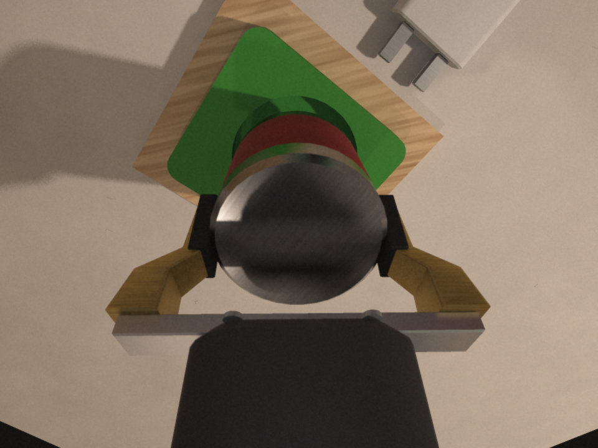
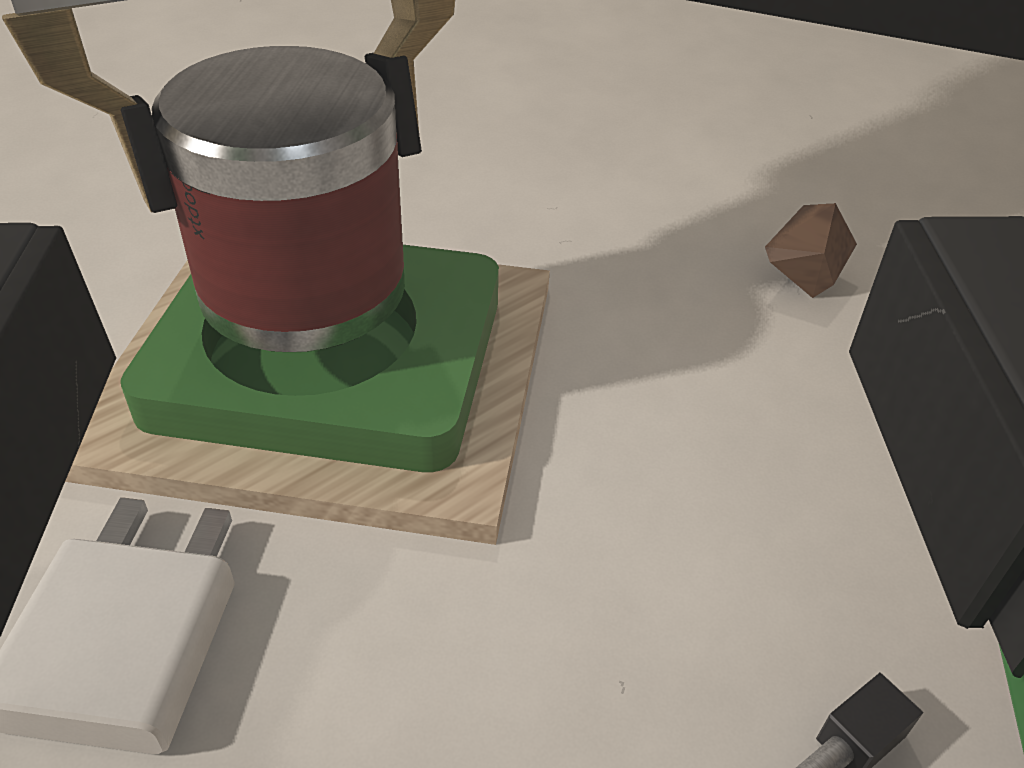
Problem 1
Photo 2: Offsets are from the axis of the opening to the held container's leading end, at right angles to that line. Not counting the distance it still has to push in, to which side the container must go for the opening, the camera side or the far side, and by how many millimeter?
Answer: To the camera side, 1.8 mm.
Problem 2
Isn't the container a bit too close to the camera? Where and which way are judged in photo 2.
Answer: No
